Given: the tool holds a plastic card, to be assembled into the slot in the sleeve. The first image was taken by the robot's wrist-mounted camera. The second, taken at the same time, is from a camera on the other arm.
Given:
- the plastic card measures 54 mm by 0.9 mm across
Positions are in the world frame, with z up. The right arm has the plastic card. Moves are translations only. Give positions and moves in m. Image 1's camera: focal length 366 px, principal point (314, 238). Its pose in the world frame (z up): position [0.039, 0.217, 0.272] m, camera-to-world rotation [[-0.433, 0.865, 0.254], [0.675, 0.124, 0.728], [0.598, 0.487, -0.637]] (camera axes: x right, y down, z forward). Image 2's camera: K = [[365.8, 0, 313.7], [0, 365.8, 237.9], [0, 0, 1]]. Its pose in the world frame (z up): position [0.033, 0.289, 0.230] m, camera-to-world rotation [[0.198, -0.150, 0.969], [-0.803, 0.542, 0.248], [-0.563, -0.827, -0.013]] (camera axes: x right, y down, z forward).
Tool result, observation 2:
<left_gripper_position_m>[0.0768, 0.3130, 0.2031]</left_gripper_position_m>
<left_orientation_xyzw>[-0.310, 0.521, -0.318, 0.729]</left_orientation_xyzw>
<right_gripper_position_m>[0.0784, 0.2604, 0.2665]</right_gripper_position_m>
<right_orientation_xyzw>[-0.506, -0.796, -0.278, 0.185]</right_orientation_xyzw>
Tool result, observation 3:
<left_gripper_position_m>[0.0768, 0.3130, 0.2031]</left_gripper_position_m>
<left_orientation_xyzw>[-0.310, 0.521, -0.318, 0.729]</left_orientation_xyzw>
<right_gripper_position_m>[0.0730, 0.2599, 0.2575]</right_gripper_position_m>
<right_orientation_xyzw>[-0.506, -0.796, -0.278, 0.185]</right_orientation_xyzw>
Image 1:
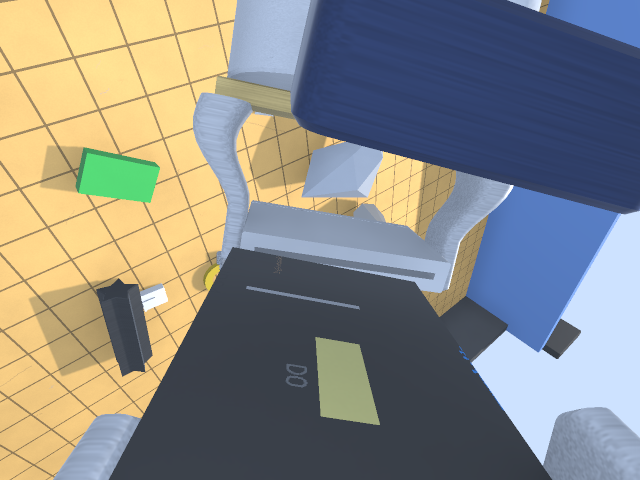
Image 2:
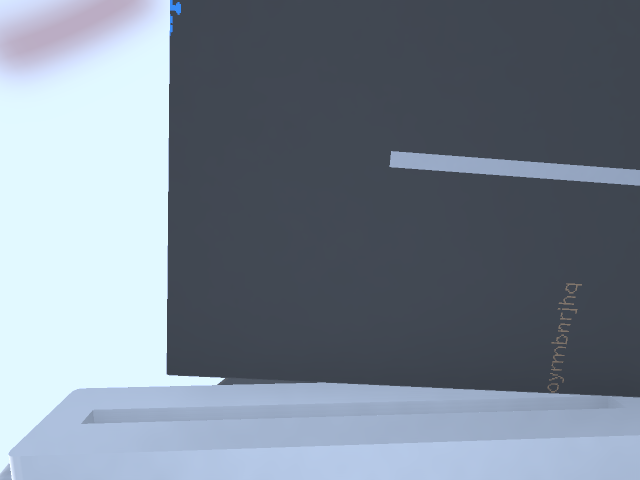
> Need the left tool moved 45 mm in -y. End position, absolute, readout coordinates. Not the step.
[0.0768, 0.2680, 0.2031]

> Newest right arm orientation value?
[-0.506, -0.796, -0.278, 0.185]

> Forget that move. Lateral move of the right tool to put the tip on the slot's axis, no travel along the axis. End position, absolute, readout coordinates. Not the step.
[0.0704, 0.2651, 0.2612]
